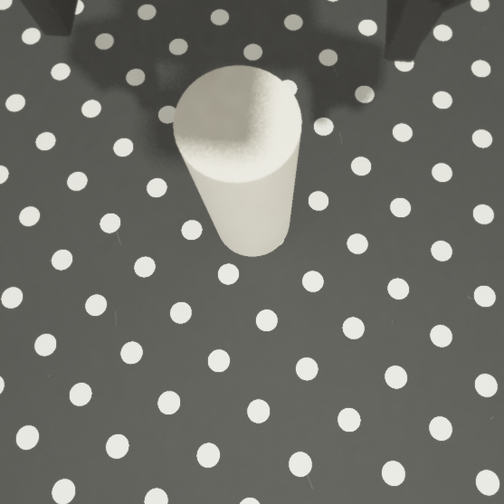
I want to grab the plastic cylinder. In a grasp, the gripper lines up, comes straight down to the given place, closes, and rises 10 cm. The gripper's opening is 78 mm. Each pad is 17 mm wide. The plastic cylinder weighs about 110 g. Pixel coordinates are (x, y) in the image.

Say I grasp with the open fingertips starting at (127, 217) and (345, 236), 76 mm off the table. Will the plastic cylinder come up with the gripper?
No
